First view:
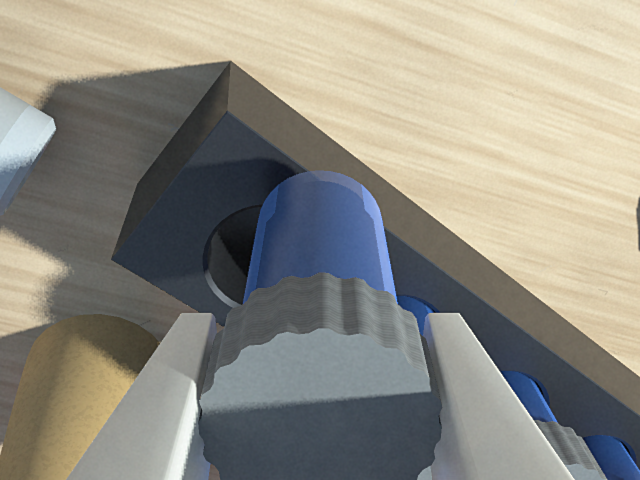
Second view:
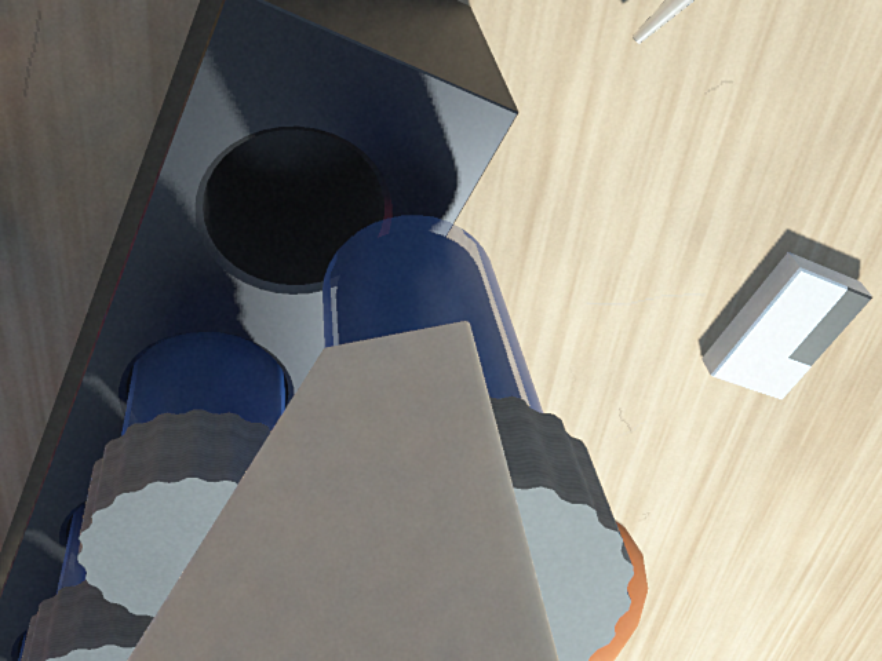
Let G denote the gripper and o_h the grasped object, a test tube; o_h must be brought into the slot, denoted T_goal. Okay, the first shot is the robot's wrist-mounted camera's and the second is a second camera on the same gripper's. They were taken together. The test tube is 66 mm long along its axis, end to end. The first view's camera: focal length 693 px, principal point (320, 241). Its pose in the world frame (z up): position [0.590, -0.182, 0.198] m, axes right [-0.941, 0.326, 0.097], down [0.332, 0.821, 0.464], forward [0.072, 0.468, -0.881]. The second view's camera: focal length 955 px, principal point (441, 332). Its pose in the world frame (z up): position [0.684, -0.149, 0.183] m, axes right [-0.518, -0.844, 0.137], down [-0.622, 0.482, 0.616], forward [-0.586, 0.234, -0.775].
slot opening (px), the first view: (267, 262)
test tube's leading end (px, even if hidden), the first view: (320, 226)
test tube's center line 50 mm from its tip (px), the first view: (320, 363)
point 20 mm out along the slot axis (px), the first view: (269, 306)
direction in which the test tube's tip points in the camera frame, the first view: [0.00, -0.46, 0.89]
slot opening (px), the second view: (295, 215)
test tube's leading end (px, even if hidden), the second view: (409, 290)
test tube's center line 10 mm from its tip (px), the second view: (415, 323)
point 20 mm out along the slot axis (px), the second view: (297, 286)
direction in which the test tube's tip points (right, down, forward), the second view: [-0.12, -0.54, 0.83]
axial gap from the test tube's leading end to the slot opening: 11.4 mm
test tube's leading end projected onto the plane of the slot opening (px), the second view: (401, 251)
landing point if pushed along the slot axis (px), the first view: (315, 205)

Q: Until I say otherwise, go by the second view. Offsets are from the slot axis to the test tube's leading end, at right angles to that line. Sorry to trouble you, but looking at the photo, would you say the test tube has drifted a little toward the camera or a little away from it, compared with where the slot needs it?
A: away

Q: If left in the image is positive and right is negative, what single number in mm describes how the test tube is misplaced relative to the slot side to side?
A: -16.9 mm

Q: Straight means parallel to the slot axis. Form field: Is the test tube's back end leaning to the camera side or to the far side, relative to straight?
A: The back end leans 6° to the camera side.

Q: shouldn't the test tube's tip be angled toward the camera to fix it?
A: yes

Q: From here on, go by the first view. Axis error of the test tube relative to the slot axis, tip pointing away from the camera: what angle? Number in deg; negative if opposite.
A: 1

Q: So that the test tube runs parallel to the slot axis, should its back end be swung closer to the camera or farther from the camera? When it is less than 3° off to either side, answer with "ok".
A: ok

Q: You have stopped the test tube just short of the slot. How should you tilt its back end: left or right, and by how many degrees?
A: Right, 5°

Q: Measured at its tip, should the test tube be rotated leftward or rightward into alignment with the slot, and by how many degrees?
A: Leftward, 5°

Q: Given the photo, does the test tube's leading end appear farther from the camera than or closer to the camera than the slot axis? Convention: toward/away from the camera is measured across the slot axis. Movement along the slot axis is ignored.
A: closer

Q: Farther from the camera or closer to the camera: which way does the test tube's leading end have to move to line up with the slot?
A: farther
